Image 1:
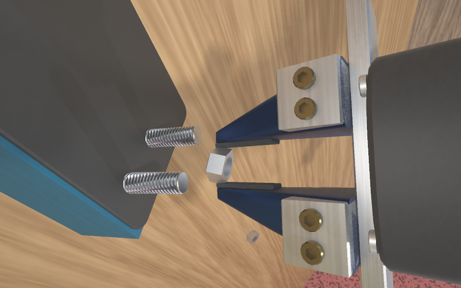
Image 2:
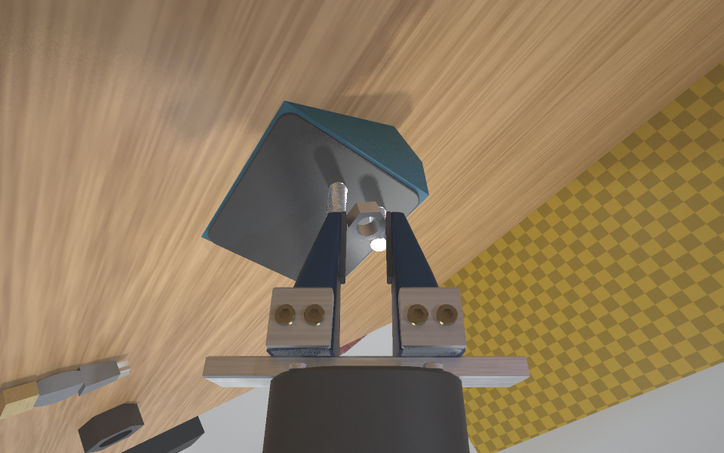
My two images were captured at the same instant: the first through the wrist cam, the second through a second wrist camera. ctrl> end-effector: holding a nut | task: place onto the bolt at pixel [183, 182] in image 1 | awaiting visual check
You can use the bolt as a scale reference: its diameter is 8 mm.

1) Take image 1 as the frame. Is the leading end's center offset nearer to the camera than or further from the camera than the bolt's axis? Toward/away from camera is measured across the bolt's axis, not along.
Further
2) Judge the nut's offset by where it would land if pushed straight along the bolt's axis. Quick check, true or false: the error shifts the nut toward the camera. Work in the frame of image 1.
False
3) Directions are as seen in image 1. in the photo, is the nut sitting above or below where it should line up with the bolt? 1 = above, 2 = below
1
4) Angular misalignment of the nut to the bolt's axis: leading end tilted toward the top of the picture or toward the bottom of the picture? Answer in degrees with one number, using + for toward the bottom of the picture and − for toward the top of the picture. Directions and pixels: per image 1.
-13.2
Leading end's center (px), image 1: (212, 163)
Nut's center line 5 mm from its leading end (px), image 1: (224, 166)
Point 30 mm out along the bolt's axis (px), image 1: (270, 181)
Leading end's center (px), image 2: (364, 215)
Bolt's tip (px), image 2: (379, 245)
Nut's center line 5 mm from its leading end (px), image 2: (367, 223)
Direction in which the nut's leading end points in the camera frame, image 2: [-0.23, -0.63, 0.74]
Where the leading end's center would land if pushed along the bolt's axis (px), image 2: (364, 209)
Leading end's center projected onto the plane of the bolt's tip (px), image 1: (204, 163)
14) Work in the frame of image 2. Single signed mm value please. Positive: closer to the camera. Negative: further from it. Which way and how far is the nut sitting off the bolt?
18.7
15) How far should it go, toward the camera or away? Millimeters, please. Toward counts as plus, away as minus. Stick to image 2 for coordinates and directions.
-18.7 mm
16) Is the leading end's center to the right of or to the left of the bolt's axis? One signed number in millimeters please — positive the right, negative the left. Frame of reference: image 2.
-5.8
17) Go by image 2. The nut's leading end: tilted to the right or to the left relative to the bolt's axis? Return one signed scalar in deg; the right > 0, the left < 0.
-13.3
